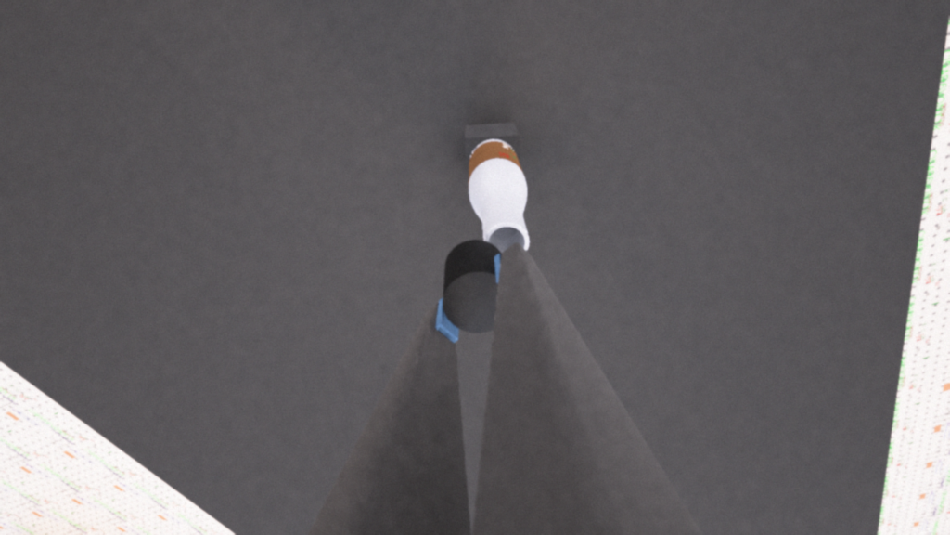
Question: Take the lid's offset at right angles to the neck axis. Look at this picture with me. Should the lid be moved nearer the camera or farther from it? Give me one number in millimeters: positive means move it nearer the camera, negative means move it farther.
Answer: +7.2 mm
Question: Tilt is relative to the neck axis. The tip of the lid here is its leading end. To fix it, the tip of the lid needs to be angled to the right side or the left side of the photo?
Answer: It needs to be angled to the right side.
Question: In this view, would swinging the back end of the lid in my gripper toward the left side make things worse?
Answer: No
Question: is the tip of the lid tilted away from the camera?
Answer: yes
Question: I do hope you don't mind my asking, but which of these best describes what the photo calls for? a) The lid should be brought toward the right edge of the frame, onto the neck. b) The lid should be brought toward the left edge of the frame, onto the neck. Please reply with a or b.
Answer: a
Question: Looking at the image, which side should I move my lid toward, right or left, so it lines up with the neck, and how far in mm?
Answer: Right, 11.3 mm
